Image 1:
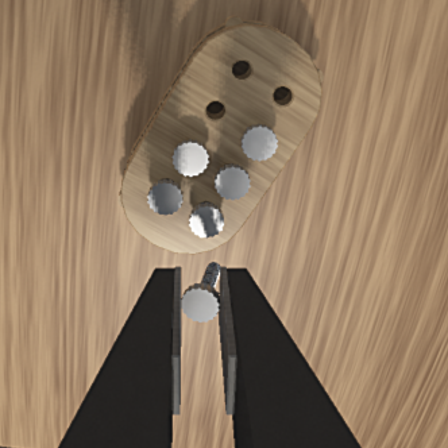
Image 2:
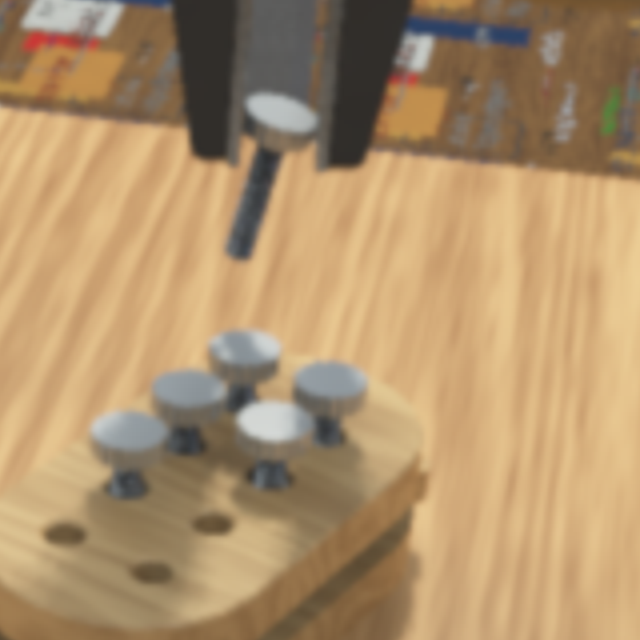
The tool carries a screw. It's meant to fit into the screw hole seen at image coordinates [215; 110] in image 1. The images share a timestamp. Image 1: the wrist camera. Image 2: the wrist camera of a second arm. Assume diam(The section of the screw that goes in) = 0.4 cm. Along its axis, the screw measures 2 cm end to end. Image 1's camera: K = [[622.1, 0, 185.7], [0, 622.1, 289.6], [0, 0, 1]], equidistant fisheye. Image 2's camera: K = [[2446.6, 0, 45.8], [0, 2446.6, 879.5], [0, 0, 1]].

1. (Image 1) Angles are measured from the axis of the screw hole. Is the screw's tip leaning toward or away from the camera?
It's leaning away from the camera.
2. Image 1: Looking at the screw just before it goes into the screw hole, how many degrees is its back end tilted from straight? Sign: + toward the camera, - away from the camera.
+2°
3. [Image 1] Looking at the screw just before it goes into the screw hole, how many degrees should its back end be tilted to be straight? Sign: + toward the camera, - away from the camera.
-2°
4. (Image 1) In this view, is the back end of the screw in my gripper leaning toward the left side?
Yes
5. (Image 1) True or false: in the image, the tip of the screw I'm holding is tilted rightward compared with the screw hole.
True
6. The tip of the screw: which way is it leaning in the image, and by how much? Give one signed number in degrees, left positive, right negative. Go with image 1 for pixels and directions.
-12°
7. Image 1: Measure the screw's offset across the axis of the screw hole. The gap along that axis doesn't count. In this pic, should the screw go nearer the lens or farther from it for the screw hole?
Nearer
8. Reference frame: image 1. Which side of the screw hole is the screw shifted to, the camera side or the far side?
The far side, 39 mm.
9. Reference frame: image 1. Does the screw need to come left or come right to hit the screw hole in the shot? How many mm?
Right, 6 mm
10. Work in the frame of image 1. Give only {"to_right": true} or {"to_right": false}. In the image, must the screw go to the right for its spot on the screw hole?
{"to_right": true}
